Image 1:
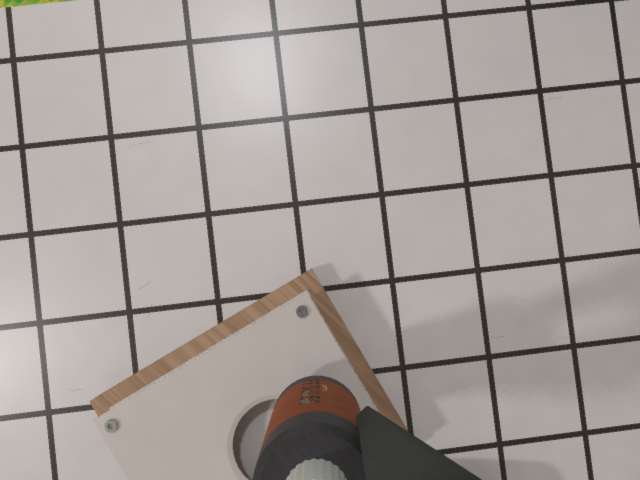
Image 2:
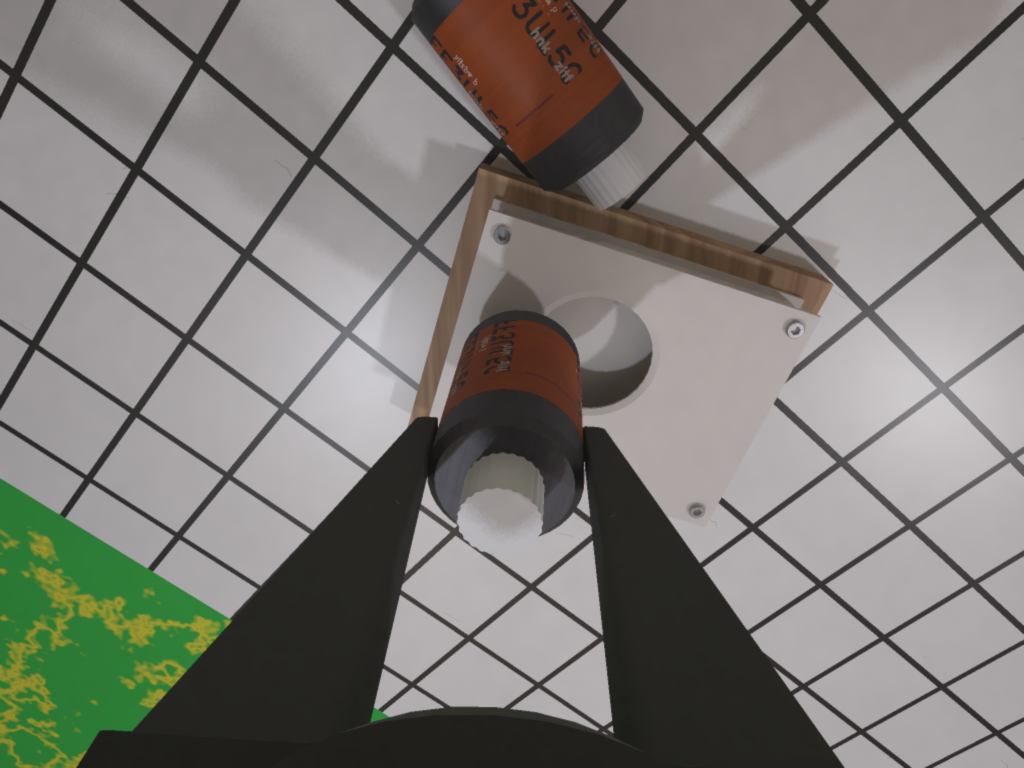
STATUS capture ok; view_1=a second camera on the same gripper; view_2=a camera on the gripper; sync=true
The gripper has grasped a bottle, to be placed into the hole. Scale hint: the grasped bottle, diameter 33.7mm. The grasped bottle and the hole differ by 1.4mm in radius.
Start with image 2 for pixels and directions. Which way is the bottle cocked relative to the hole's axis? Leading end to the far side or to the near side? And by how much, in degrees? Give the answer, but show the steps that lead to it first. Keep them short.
Leading end at [520, 362]
50 mm back along its center line: [507, 463]
If it were straight, that would be at [508, 456]
The difference has a component of 7.3 px to the far side
At about 3.85 px/mm, that's 7.3 / 3.85 = 1.9 mm
Its tail end leans asin(1.9 / 50) = 2° that way, so its leading end points to the near side
Answer: Near side, 2 degrees
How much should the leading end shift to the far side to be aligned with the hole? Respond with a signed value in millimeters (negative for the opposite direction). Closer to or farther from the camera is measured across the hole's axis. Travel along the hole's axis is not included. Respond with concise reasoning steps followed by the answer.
Image 2: leading end at [520, 362], hole at [590, 356]
Image 1: leading end at [316, 419], hole at [277, 445]
Let g be the gap along the axis, d the offset away from image 2's camera, and s the offset to the right in image 2
s ≈ -20.5 mm
In image 2 it looks -0.3 mm out along the axis: 0.41 g + 0.91 d + 0.11 s = -0.3
In image 1 it looks -10.8 mm out along the axis: 0.38 g - 0.5 d + 0.78 s = -10.8
Solving: g = 10.3 mm, d = -2.5 mm
Answer: 2.5
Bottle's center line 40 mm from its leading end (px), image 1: [316, 462]
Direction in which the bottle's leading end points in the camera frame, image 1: [-0.01, 0.06, 1.00]
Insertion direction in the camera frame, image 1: [-0.03, 0.03, 1.00]
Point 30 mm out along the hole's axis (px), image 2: [595, 402]
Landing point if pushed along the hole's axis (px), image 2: [522, 348]
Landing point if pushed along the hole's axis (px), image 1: [316, 410]
